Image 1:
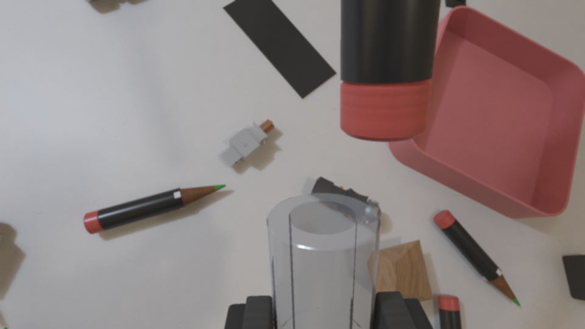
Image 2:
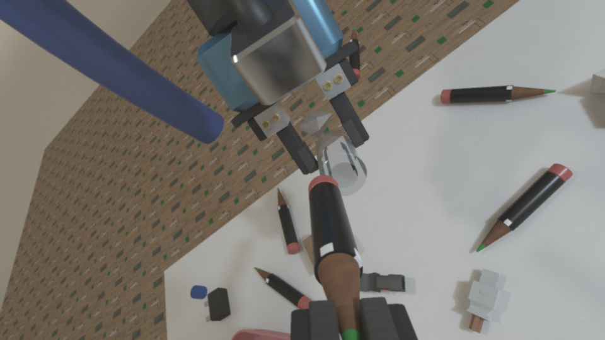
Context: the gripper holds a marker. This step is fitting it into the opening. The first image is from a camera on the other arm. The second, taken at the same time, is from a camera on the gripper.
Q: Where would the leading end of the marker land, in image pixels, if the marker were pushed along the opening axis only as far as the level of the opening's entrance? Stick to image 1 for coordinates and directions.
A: (374, 237)
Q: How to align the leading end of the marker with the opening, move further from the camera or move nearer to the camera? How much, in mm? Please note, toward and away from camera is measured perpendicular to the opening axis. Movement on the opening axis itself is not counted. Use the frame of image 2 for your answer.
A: 7 mm further
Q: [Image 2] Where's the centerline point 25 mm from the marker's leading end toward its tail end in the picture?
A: (327, 209)
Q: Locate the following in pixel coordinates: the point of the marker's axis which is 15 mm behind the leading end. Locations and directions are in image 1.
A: (385, 53)
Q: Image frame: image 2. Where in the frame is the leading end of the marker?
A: (323, 188)
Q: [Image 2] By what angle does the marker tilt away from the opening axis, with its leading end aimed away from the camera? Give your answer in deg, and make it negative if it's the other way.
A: 3
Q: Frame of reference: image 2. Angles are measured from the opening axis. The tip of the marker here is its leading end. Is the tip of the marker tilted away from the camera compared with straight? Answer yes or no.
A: yes
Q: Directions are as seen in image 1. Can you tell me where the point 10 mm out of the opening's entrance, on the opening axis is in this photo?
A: (322, 181)
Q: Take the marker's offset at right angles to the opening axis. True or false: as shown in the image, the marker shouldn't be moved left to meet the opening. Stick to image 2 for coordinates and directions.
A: True
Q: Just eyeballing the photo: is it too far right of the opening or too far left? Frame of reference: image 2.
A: It's too far left.
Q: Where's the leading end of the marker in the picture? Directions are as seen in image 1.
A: (381, 130)
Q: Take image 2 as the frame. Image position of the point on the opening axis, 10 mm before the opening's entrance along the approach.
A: (345, 182)
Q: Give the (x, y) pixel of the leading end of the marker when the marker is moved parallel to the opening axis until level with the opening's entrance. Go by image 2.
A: (320, 170)
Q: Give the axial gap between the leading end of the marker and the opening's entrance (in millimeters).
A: 25
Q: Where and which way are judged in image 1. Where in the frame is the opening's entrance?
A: (322, 215)
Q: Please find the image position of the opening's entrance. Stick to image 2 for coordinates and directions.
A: (343, 175)
